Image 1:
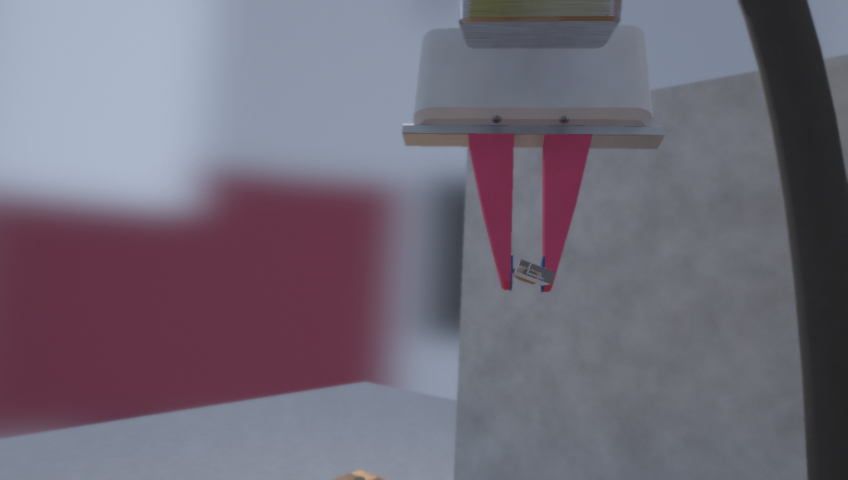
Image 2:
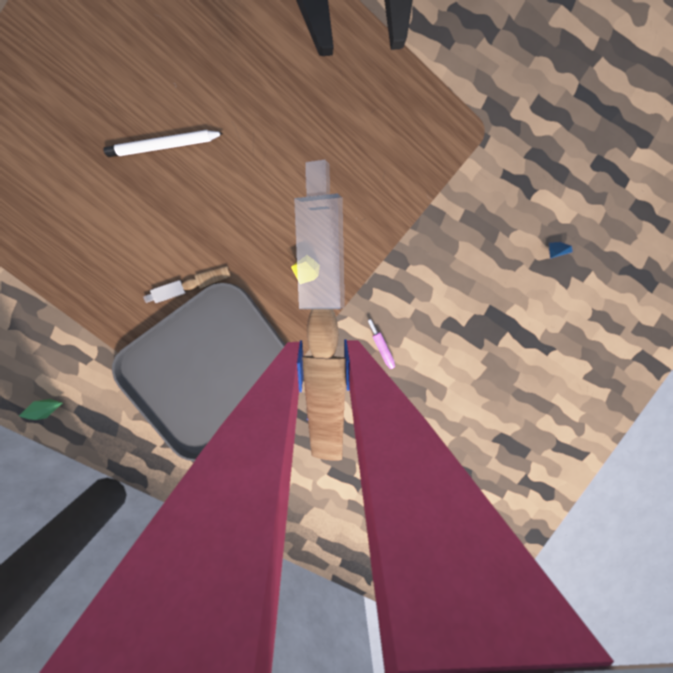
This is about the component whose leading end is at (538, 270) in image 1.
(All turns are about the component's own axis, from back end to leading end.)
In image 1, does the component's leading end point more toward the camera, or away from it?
toward

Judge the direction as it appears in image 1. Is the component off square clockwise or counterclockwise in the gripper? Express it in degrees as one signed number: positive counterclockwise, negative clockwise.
-18.6

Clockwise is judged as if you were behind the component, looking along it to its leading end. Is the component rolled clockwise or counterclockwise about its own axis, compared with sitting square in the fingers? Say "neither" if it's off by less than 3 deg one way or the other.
counterclockwise
